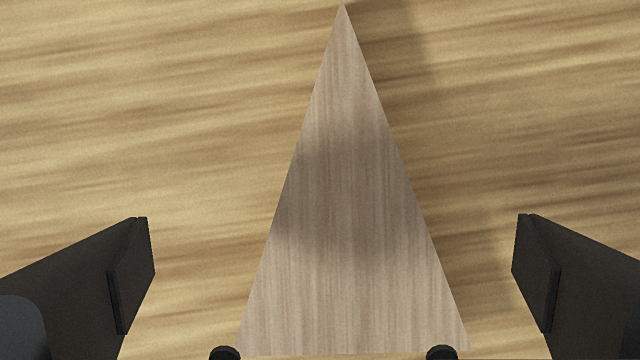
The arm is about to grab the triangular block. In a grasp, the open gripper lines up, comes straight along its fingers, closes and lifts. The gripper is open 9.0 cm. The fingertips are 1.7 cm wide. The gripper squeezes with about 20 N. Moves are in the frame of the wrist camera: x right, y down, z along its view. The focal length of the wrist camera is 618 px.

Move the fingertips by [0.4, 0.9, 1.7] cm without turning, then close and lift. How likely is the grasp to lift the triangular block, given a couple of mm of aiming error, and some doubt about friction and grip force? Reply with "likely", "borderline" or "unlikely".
unlikely
